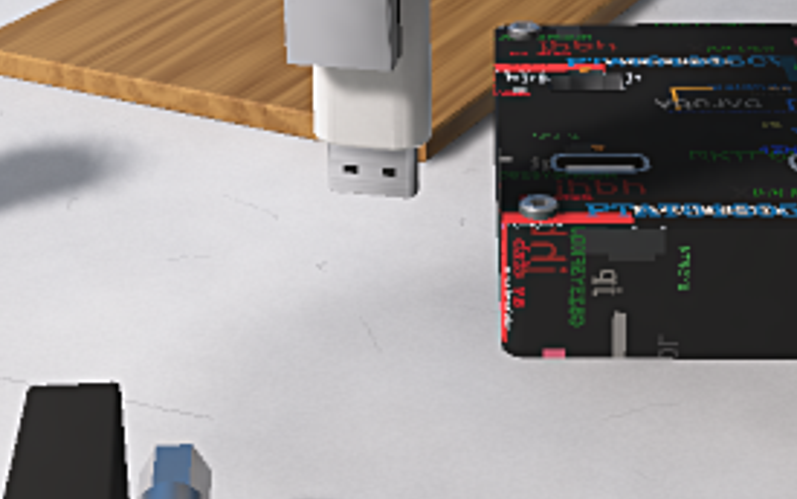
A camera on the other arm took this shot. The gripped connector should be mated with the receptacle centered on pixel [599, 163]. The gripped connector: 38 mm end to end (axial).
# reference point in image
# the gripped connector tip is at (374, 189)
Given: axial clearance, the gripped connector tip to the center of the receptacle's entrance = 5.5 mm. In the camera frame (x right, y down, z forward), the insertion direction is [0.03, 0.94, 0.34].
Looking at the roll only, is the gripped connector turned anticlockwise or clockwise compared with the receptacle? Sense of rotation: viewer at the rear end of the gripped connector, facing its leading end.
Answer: clockwise
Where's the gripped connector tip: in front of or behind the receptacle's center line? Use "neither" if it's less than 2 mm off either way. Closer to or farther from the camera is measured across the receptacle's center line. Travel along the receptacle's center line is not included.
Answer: in front
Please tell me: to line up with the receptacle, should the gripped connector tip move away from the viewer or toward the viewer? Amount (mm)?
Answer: away, 22.8 mm
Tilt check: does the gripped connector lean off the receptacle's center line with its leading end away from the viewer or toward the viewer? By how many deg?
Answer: 0.0°
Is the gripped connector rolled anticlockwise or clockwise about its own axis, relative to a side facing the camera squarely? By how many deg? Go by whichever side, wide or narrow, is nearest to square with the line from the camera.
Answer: clockwise, 14.6°
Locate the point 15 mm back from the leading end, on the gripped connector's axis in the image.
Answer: (372, 93)
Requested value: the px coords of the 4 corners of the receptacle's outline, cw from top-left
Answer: (555, 156), (642, 156), (645, 170), (556, 170)
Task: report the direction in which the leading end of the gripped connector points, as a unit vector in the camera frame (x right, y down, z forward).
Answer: [0.03, 0.94, 0.34]
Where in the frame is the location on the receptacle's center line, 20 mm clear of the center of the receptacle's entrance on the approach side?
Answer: (602, 43)
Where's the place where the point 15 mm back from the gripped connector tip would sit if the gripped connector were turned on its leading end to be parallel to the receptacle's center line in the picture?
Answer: (372, 93)
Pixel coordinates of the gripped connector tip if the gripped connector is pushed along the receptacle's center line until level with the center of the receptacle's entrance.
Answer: (375, 223)
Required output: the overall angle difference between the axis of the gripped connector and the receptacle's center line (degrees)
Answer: 0.0°
